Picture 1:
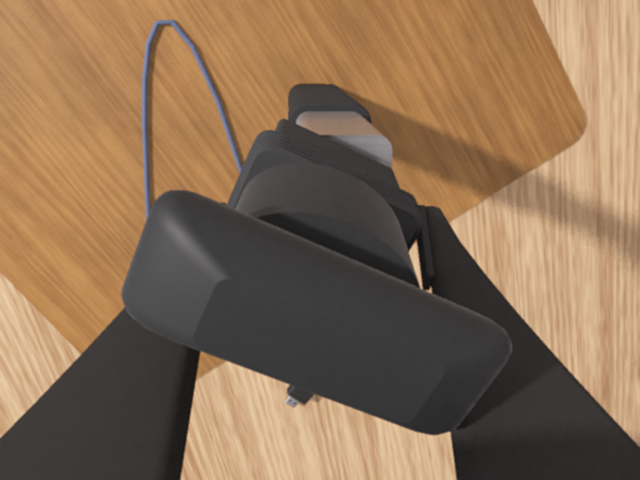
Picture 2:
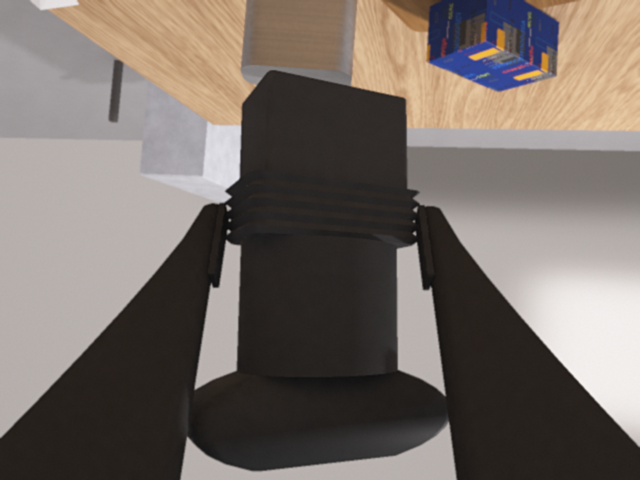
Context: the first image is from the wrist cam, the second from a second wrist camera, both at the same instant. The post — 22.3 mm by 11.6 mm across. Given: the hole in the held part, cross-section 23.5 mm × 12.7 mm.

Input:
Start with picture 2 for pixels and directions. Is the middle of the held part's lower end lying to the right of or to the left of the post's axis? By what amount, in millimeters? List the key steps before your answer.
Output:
Leading end at (323, 101), post at (296, 78)
Gap along the axis ≈ 5.3 mm
Pushed straight on, it lands at (324, 74)
Its miss has a component of 27.9 px right
Scale that way ≈ 4.99 px/mm
Offset = 27.9 / 4.99 = 5.6 mm
Answer: 5.6 mm right
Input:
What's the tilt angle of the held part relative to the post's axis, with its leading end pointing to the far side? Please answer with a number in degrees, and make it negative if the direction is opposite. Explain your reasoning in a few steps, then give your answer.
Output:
If it were straight, the held part would be seen about 72° from end-on
It's seen about 67° from end-on
Its back end leans 72 - 67 = 5° to the near side, so its leading end points to the far side
Answer: +5
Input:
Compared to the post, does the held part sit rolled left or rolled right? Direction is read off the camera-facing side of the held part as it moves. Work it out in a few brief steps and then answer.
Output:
Across its leading end, its midline runs from (253, 87) to (385, 113)
Matched to the post, that would run from (250, 100) to (395, 102)
So it's rolled about 25° right
Answer: right
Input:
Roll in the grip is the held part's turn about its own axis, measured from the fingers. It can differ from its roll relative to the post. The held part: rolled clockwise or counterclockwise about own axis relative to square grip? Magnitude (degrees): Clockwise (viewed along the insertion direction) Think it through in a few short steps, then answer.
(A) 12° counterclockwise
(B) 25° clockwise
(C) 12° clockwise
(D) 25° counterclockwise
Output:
Across its leading end, its midline runs from (253, 87) to (385, 113)
Square in the fingers, that would run from (250, 100) to (395, 102)
So it's rolled about 25° clockwise
Answer: B
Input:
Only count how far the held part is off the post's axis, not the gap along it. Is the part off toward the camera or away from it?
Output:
toward
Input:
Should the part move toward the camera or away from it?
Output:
away
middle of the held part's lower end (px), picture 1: (322, 177)
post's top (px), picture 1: (345, 159)
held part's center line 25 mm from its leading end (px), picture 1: (321, 219)
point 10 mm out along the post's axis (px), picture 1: (349, 168)
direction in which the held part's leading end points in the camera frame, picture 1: [0.01, -0.41, 0.91]
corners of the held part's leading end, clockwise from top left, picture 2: (269, 67), (409, 97), (364, 126), (240, 104)
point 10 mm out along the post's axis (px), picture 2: (292, 126)
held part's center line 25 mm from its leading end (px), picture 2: (321, 226)
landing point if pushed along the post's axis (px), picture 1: (321, 172)
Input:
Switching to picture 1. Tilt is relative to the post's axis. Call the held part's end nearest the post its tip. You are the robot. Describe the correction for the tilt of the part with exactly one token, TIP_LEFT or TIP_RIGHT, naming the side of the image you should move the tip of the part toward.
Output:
TIP_LEFT
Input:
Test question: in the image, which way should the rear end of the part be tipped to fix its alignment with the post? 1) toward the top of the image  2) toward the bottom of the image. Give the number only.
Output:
1
